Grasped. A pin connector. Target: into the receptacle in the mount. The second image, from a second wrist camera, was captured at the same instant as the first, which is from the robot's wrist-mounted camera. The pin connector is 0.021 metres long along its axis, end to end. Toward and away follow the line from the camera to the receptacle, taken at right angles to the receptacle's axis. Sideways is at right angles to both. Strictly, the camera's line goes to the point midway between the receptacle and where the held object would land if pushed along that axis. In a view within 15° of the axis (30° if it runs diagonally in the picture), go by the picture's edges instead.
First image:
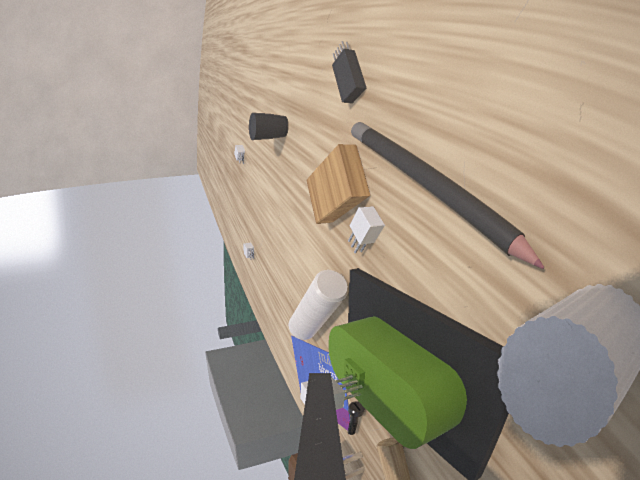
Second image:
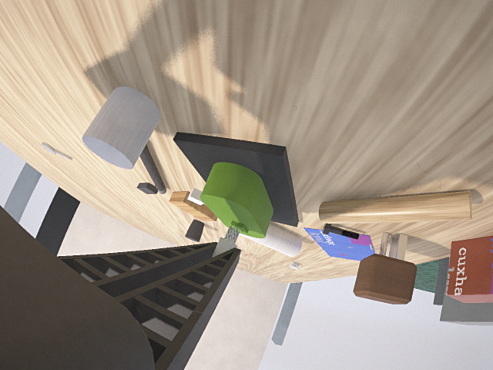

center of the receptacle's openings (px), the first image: (351, 374)
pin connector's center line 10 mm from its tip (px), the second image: (228, 243)
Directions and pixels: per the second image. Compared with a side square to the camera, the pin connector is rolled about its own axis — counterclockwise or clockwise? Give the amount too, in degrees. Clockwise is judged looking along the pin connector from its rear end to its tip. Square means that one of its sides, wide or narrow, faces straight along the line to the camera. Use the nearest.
Hard to tell from this view: probably between 14.0° counterclockwise and 48.0° counterclockwise. I'd look again from closer, or from another side.
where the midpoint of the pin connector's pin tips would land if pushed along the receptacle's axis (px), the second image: (236, 225)
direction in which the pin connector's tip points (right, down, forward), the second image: [0.37, -0.85, 0.37]
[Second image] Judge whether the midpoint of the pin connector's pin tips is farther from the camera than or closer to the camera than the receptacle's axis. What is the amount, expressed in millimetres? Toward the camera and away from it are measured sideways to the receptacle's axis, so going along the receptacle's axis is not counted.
6.6 mm closer
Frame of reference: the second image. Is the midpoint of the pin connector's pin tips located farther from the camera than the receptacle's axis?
no
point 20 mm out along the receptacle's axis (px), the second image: (228, 259)
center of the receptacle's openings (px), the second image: (239, 229)
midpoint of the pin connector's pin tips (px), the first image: (356, 385)
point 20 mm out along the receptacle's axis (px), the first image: (307, 388)
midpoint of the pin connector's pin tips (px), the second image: (234, 228)
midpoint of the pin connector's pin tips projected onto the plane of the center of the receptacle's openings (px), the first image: (360, 383)
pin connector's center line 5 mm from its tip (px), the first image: (345, 388)
